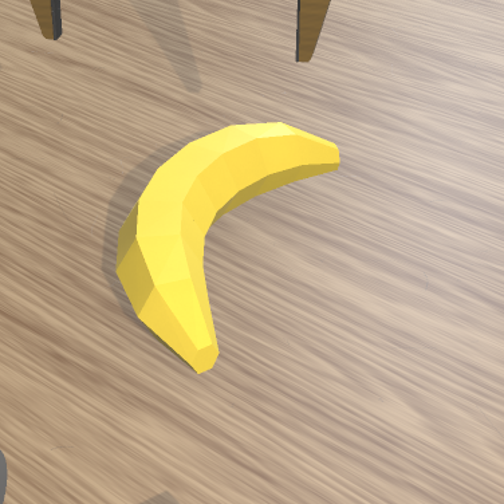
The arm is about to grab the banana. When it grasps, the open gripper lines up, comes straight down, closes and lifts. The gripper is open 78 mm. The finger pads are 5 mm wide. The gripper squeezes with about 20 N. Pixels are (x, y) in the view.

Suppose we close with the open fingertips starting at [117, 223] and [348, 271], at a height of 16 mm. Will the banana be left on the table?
Yes
